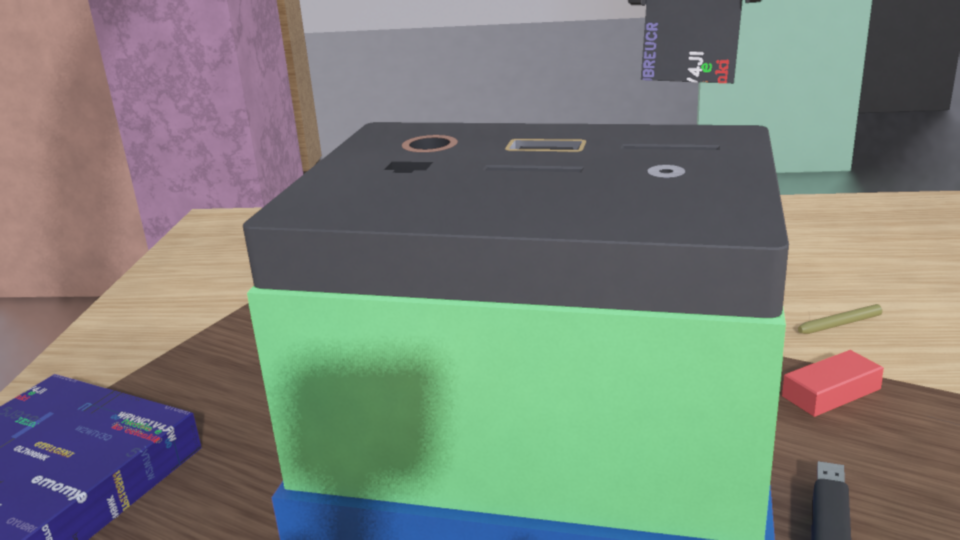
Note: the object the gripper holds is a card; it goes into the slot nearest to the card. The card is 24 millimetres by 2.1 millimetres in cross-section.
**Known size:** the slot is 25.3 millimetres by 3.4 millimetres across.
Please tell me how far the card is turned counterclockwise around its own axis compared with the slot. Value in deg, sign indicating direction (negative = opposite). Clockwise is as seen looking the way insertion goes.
0.0

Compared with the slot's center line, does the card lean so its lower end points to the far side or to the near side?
near side

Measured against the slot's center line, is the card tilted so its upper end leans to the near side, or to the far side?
far side
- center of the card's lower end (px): [686, 81]
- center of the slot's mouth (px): [669, 146]
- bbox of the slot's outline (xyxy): [622, 144, 718, 149]
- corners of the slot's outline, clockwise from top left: [623, 144], [717, 145], [718, 149], [622, 148]
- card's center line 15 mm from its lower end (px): [692, 22]
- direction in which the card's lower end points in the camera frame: [-0.02, 0.96, 0.29]
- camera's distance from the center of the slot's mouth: 24.7 cm
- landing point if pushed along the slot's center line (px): [684, 146]
